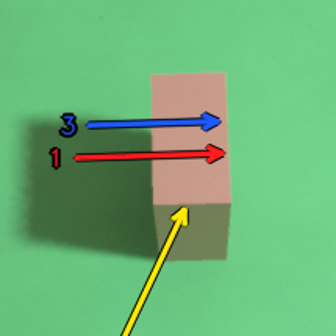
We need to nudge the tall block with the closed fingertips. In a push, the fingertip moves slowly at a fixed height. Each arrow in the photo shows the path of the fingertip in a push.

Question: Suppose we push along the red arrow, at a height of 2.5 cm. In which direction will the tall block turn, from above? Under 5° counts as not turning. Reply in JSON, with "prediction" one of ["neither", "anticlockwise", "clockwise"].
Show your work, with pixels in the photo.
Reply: The push goes from (76, 157) to (221, 153).
In the photo, it goes mostly right.
The center of mass is at (191, 172). Projected to the push's height, it's at (191, 182).
The push's line passes above the center of mass.
Pushing right, above the center of mass, turns it clockwise.
Answer: {"prediction": "clockwise"}
